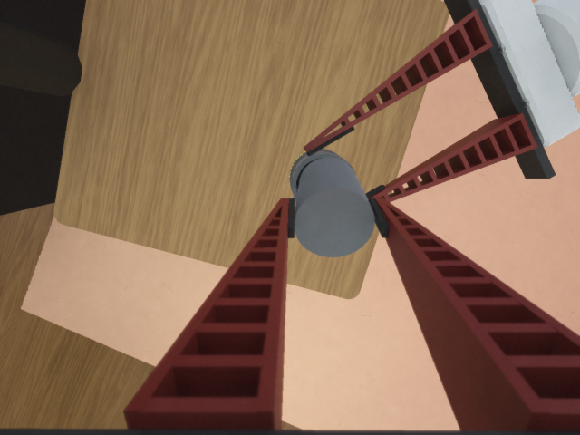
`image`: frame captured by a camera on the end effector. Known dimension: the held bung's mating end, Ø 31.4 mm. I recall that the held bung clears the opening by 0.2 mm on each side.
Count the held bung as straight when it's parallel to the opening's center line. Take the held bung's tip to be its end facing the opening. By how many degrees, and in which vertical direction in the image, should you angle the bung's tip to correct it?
20° down
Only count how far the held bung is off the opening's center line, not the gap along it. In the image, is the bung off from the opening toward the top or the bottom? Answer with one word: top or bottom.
top
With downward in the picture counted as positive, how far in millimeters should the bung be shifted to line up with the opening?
+3.6 mm
